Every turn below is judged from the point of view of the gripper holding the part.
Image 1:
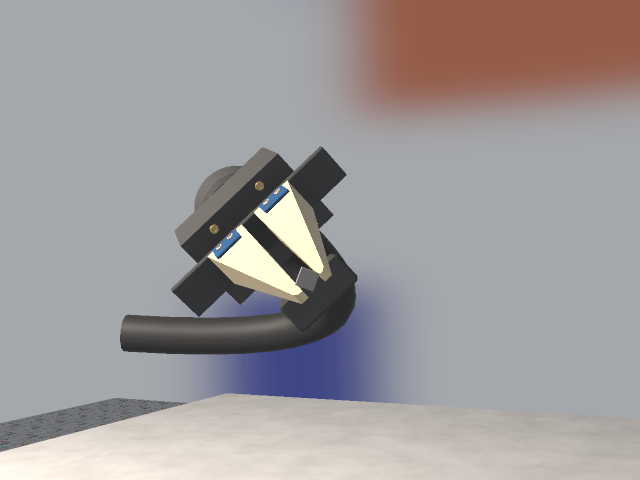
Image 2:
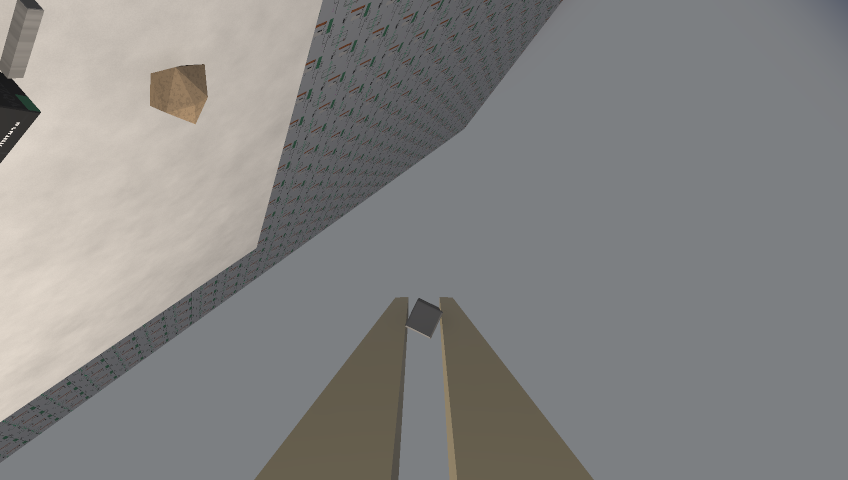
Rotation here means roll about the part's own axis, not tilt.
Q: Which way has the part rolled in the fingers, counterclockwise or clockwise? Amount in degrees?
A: clockwise, 25.8°

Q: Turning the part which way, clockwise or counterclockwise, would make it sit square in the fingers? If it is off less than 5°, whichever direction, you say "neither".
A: counterclockwise
